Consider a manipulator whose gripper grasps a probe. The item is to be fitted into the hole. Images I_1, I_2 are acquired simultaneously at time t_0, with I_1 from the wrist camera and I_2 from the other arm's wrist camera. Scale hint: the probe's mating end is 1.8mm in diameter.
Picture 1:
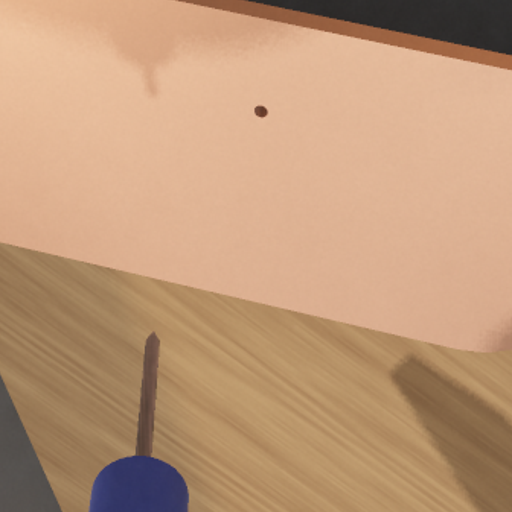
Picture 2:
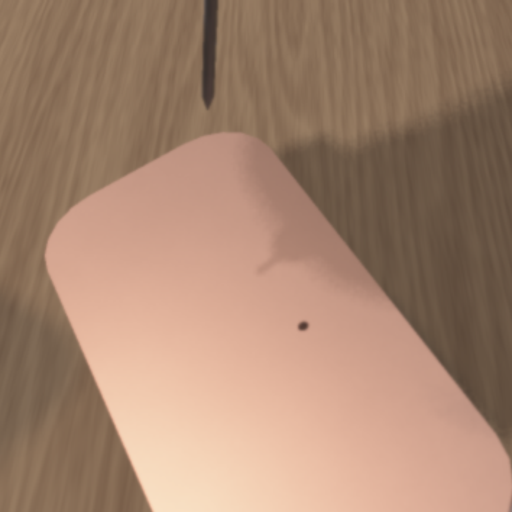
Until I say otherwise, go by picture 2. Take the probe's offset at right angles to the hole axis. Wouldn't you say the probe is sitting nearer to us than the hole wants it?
No
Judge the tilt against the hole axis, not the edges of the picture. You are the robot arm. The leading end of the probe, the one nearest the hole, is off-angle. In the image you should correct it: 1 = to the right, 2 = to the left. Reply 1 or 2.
1
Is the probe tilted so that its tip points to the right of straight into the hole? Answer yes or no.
no
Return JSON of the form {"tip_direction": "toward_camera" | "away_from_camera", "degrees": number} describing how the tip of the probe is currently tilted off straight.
{"tip_direction": "away_from_camera", "degrees": 11}
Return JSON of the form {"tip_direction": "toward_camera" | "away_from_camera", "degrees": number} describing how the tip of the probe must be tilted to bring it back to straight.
{"tip_direction": "toward_camera", "degrees": 11}
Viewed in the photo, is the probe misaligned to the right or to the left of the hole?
Left
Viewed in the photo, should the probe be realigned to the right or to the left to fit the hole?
Right
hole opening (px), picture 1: [261, 111]
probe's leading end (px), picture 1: [153, 332]
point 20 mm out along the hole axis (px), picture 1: [229, 186]
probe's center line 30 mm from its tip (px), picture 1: [143, 461]
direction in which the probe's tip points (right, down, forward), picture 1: [-0.01, -0.48, 0.88]
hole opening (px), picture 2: [303, 326]
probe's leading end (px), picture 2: [207, 109]
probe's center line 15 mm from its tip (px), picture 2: [210, 25]
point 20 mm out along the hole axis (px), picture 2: [275, 257]
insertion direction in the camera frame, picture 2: [0.26, 0.57, 0.78]
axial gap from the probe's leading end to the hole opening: 52 mm
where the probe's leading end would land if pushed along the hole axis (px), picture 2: [295, 322]
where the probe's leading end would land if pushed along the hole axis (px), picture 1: [249, 113]
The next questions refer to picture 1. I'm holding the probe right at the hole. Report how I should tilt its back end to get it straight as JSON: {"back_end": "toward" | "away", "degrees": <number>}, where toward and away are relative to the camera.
{"back_end": "away", "degrees": 19}
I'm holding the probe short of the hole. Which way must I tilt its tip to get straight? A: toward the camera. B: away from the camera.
A
